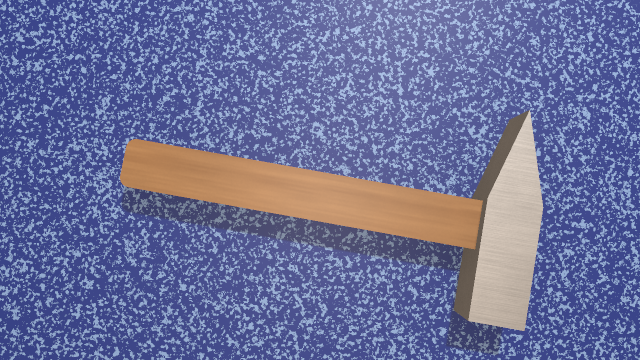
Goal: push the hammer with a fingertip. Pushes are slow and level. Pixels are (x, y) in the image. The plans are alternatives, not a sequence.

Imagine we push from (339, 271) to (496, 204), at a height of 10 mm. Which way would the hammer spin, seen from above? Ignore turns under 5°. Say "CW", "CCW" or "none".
CW

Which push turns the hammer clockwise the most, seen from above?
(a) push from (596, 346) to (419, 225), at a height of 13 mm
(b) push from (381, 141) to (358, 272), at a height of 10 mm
(a)

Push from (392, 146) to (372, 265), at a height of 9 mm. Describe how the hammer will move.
It slides, and turns counterclockwise by about 45° (seen from above).
